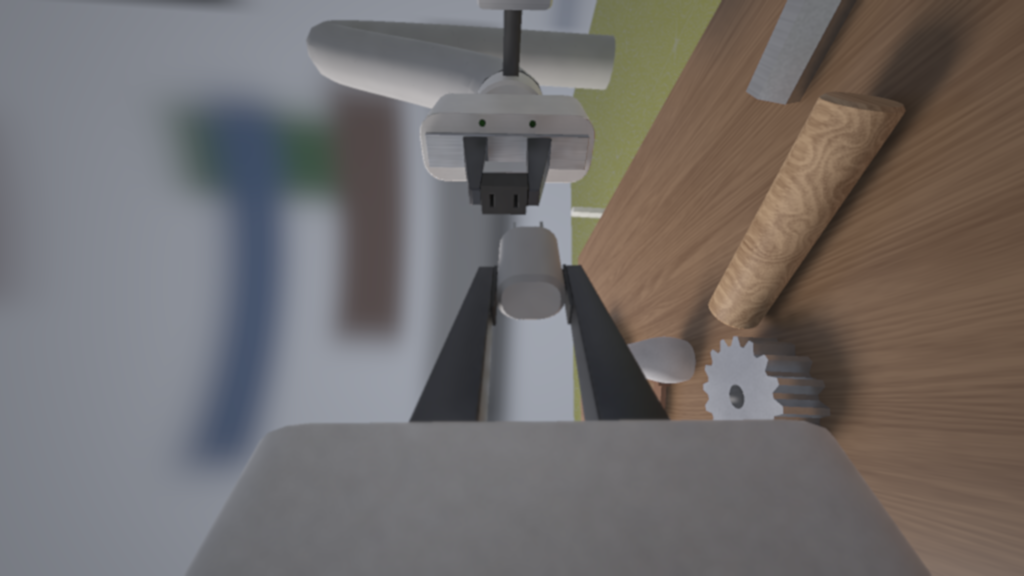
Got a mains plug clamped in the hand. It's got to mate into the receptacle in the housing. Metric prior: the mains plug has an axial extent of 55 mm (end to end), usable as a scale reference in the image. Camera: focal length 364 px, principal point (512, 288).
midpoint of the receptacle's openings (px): (504, 200)
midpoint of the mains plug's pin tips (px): (527, 227)
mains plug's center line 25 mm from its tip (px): (529, 255)
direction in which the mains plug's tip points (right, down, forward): [0.01, -0.63, 0.78]
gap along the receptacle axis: 22.3 mm
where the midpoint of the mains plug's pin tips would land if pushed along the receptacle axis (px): (526, 205)
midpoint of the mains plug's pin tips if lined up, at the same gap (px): (502, 221)
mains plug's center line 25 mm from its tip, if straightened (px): (529, 256)

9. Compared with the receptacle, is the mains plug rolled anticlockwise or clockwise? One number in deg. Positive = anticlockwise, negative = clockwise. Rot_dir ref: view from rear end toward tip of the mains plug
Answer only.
3

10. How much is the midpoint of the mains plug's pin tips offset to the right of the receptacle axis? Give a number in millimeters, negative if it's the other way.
12.1

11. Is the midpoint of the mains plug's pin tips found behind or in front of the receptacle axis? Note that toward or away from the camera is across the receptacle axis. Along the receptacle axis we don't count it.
behind

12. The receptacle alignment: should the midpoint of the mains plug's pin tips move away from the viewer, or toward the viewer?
toward
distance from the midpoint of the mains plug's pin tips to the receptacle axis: 12.4 mm
